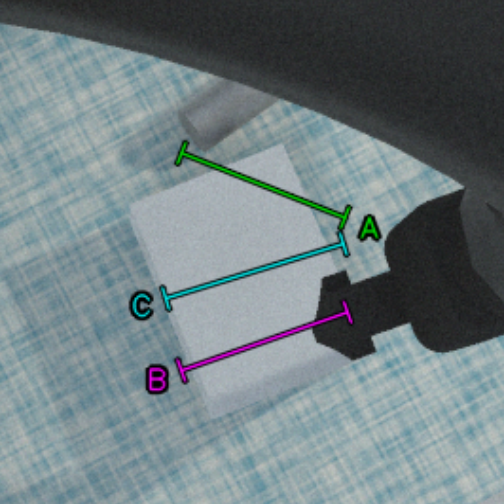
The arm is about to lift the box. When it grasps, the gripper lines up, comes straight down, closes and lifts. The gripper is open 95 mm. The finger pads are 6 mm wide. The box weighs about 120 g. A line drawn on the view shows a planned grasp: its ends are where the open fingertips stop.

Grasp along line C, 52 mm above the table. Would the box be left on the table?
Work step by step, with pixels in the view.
Open fingertips: (165, 298) and (343, 243)
Way in: clear.
Between the pads: nothing. They close 3 mm short of it.
Answer: Yes
